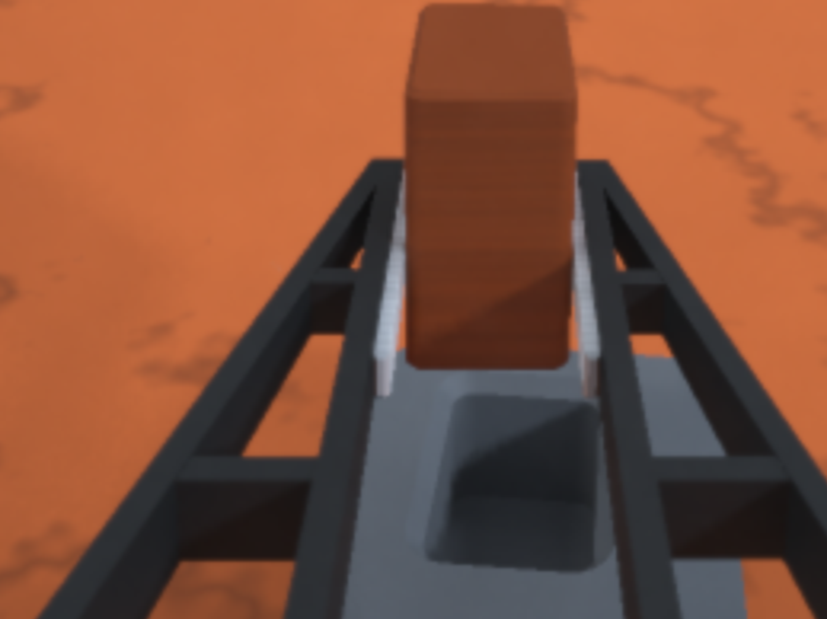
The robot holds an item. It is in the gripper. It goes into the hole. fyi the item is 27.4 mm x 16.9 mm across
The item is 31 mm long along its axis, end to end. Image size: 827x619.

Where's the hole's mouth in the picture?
(518, 460)

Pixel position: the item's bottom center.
(488, 301)

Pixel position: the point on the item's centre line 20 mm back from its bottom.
(490, 136)

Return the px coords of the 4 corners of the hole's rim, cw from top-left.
(455, 378), (601, 388), (595, 560), (419, 546)

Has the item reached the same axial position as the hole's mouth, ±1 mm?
No

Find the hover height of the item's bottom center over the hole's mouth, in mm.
21

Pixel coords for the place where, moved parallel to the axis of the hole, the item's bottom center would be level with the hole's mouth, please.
(484, 461)

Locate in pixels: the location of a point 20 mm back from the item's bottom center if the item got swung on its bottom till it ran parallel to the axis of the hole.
(491, 137)

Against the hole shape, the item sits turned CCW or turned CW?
CCW

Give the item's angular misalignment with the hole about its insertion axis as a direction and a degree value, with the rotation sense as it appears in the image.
anticlockwise 6 deg

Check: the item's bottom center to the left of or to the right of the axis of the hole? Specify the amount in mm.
4 mm left
